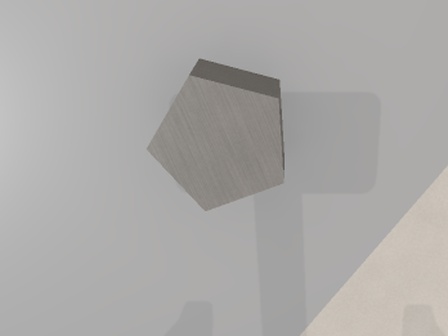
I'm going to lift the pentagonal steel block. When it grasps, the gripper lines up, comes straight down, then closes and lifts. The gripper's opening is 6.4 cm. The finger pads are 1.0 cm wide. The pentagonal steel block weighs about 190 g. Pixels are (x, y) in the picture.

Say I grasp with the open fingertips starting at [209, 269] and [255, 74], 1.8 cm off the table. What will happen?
It's held firmly, and lifts cleanly.
